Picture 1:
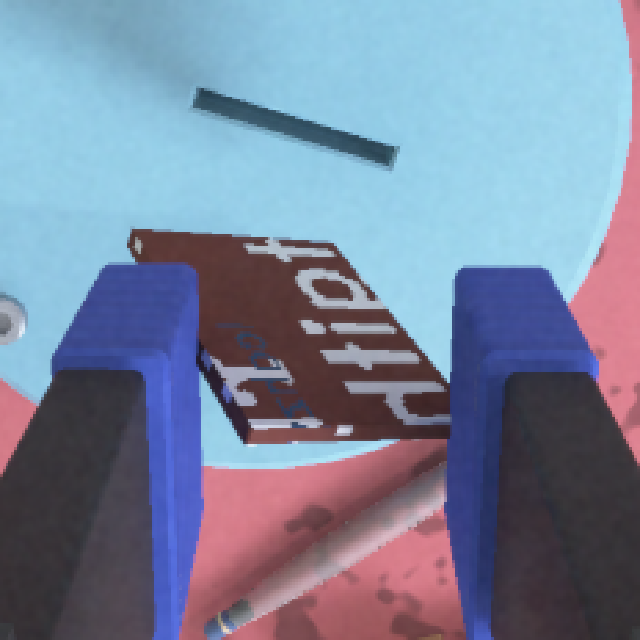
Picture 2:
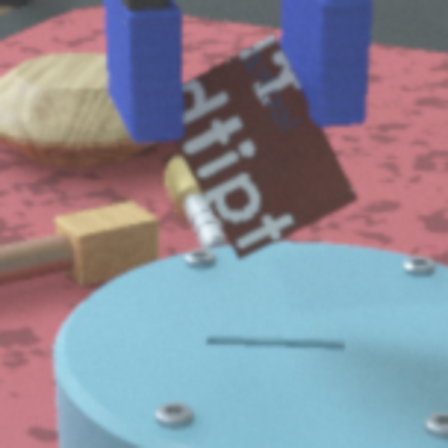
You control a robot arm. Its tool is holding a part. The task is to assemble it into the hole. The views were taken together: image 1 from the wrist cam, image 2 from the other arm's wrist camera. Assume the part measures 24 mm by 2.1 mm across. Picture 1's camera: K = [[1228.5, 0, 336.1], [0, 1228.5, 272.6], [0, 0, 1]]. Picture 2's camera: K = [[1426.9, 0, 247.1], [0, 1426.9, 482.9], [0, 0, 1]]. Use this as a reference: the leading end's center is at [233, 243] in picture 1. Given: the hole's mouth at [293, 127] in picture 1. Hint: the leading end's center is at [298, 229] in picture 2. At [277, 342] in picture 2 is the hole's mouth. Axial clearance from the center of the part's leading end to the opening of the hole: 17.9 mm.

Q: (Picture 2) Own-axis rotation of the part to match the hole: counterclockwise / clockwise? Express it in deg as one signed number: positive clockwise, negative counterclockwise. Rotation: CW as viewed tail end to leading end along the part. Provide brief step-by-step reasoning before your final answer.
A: Across its leading end, its midline runs from [239, 259] to [358, 199]
Matched to the hole, that would run from [239, 259] to [358, 199]
So it's rolled about 0°
So: 0

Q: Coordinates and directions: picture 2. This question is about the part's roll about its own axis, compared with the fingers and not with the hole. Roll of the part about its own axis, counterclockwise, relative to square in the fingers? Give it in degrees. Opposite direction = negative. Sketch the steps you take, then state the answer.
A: Across its leading end, its midline runs from [239, 259] to [358, 199]
Square in the fingers, that would run from [241, 264] to [354, 195]
So it's rolled about 20° clockwise
So: -20

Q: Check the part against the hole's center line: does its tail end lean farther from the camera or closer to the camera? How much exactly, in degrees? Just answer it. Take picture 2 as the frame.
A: Farther, 7°

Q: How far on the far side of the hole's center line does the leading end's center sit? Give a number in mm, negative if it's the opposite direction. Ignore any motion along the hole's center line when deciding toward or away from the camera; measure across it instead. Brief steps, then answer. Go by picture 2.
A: Picture 2: leading end at [298, 229], hole at [277, 342]
Picture 1: leading end at [233, 243], hole at [293, 127]
Let g be the gap along the axis, d the offset away from picture 2's camera, and s the offset to the right in picture 2
s ≈ 3.0 mm
In picture 2 it looks 20.3 mm out along the axis: 0.89 g + 0.45 d = 20.3
In picture 1 it looks 13.2 mm out along the axis: 0.24 g + 0.97 d - 0.1 s = 13.2
Solving: g = 18.0 mm, d = 9.5 mm
So: 9.5

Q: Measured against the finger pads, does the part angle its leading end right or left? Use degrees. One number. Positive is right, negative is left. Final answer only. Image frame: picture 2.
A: 25

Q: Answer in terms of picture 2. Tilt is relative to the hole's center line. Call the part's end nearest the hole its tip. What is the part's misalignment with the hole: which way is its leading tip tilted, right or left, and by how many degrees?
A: Right, 30 degrees
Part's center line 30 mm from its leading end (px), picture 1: [358, 419]
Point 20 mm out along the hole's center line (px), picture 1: [284, 173]
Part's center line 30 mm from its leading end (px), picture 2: [217, 78]
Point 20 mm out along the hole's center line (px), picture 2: [280, 238]
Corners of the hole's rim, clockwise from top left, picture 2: [210, 336], [344, 341], [344, 347], [209, 342]
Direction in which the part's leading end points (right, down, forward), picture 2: [0.47, 0.81, 0.35]
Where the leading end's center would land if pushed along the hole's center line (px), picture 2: [294, 319]
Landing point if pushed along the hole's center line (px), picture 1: [247, 195]
